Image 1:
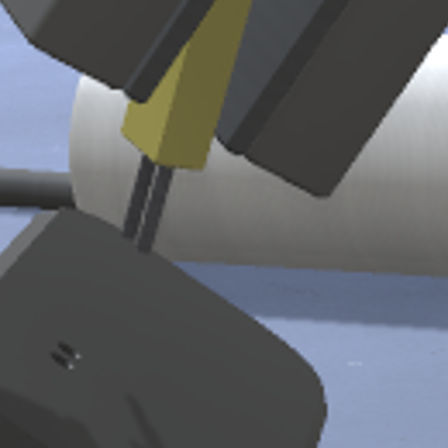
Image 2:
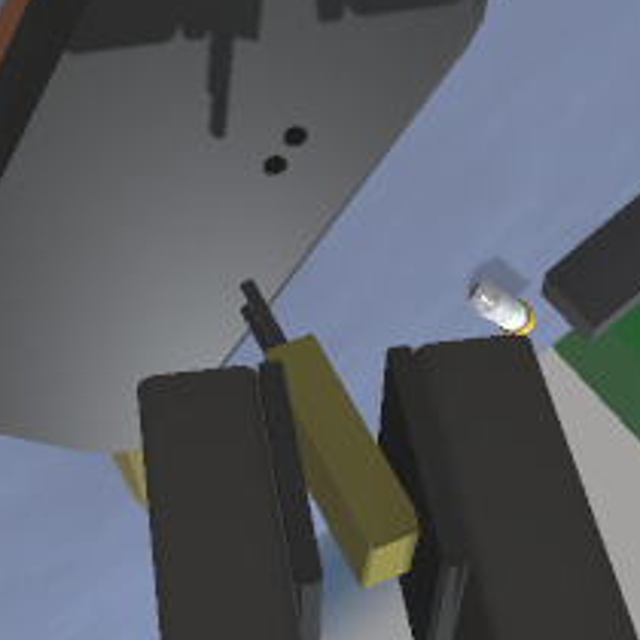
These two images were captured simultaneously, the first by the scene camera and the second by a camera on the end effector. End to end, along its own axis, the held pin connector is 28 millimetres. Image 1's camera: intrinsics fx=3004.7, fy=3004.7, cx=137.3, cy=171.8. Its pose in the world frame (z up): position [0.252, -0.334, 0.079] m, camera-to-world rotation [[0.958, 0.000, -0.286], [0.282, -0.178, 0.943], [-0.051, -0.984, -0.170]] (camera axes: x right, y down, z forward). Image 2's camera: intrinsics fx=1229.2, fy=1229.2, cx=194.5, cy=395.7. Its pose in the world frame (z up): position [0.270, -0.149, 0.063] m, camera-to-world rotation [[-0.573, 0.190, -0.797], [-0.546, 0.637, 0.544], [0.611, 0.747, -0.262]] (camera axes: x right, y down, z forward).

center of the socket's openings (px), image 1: (65, 355)
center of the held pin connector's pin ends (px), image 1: (135, 244)
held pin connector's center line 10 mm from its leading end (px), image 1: (166, 132)
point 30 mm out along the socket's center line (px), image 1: (269, 53)
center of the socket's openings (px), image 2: (284, 151)
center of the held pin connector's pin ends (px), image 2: (247, 296)
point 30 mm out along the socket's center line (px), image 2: (350, 418)
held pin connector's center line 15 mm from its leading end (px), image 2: (321, 431)
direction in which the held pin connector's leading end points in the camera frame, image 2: [-0.39, -0.78, 0.49]
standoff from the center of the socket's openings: 8.5 mm
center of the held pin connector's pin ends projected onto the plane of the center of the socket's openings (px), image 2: (234, 230)
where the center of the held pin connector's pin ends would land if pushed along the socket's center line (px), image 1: (80, 325)
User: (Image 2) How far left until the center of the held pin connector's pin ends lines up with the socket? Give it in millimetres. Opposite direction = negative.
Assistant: -5.9
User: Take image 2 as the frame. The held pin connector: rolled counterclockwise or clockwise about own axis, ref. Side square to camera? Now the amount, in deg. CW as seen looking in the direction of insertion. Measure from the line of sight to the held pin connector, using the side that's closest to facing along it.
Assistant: clockwise, 17°
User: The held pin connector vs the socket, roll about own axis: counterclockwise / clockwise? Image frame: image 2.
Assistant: counterclockwise
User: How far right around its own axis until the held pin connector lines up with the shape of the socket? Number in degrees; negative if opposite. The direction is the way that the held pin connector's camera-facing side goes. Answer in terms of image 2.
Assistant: +31
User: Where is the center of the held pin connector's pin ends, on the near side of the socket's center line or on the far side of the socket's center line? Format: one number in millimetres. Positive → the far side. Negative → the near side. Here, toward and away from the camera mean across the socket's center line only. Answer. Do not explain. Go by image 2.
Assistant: +8.0
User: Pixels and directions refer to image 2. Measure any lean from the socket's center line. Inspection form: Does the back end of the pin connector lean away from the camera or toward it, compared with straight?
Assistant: The back end leans 10° away from the camera.
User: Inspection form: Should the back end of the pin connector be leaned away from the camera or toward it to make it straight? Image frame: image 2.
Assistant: The back end should be leaned 10° toward the camera.
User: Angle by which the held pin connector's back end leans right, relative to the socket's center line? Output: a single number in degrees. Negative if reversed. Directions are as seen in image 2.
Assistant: +15
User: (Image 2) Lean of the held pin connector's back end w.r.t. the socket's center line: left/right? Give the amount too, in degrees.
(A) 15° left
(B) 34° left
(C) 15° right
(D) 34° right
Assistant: C
